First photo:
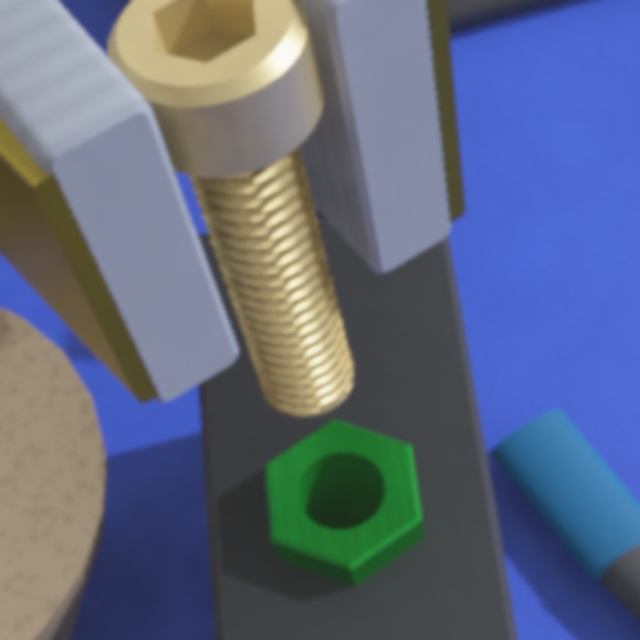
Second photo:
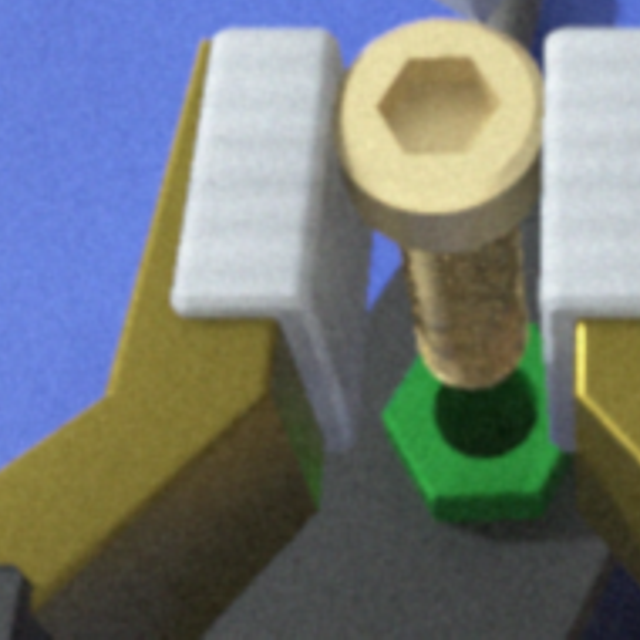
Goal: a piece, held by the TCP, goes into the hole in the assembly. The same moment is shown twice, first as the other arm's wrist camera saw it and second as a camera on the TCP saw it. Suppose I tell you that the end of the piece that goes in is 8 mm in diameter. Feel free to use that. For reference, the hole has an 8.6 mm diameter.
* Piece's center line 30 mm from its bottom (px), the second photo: (444, 144)
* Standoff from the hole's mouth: 16.3 mm
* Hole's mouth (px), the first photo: (341, 490)
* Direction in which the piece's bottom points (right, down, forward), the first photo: [0.09, 0.45, 0.89]
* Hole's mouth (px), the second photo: (486, 407)
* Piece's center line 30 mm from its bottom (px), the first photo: (223, 91)

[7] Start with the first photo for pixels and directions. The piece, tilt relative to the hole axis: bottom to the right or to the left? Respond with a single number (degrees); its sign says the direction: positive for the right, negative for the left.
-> +2

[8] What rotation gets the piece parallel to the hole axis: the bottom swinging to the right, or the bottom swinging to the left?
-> Left
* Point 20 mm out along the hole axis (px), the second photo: (472, 287)

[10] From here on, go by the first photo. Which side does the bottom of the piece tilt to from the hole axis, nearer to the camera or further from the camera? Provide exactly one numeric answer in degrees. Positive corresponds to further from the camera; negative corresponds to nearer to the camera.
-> -5
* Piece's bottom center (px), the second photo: (473, 337)
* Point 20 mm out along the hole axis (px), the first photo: (315, 373)
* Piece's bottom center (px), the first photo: (308, 381)

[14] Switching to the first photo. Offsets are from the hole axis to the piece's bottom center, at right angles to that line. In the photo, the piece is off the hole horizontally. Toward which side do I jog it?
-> The right side

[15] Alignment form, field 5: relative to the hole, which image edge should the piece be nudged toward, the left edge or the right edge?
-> Right edge
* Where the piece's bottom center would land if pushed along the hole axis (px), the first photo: (330, 475)

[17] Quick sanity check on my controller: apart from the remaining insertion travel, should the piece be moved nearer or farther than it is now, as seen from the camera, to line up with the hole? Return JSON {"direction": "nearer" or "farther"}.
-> {"direction": "nearer"}

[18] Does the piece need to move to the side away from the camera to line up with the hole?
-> No
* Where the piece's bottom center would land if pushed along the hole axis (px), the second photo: (484, 431)

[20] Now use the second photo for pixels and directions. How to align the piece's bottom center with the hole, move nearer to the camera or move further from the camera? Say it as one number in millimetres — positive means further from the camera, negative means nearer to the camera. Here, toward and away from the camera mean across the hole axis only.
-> +2.0

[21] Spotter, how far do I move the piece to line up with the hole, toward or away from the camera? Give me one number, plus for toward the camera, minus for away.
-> -2.0 mm

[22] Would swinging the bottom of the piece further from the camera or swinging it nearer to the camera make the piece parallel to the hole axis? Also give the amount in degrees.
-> Nearer, 5°
